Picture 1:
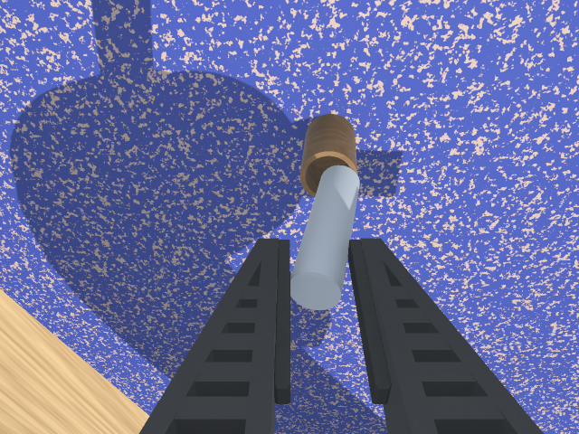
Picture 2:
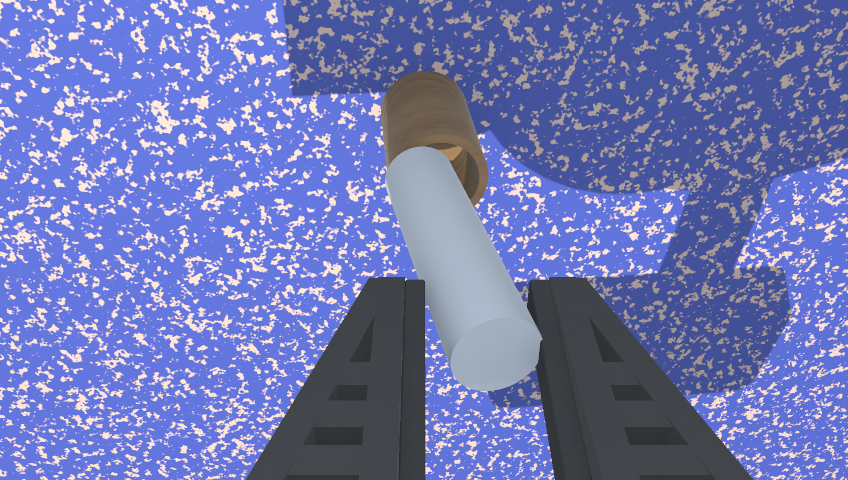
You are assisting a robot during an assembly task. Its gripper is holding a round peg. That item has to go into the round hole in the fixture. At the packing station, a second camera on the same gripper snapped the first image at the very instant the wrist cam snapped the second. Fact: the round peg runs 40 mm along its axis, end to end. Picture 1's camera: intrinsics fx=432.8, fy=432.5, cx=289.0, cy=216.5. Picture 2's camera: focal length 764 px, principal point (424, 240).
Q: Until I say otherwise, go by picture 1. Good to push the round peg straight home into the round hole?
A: No. Swing the round peg's rear end 7.0 degrees right, pivoting on its tip. Move the round peg 3.0 mm left and 1.1 mm toward the camera. Then slide it straight in.
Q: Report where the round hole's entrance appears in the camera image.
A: (328, 177)
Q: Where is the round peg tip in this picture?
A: (340, 182)
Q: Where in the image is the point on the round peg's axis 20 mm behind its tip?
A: (329, 228)
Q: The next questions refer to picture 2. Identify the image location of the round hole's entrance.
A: (438, 179)
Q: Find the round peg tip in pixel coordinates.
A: (419, 177)
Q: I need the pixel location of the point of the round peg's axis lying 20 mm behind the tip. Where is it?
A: (451, 251)
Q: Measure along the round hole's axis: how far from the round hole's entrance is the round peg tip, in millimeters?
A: 0.8 mm
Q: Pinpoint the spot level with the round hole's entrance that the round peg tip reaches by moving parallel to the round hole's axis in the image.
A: (418, 175)
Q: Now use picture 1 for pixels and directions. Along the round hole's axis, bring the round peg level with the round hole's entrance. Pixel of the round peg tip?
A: (340, 180)
